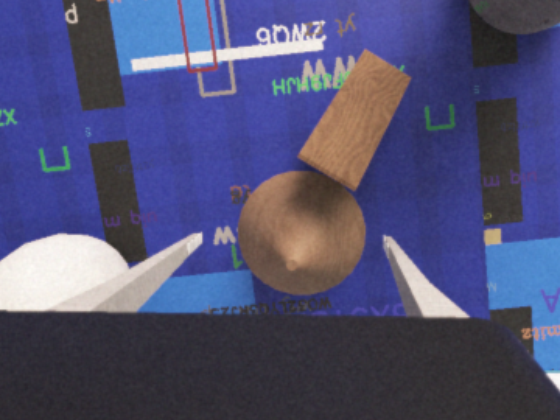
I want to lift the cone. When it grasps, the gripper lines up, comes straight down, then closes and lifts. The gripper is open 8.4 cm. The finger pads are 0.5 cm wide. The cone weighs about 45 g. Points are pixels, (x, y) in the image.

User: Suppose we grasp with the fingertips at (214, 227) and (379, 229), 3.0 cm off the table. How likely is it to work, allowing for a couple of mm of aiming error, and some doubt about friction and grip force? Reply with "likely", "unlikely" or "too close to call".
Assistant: unlikely
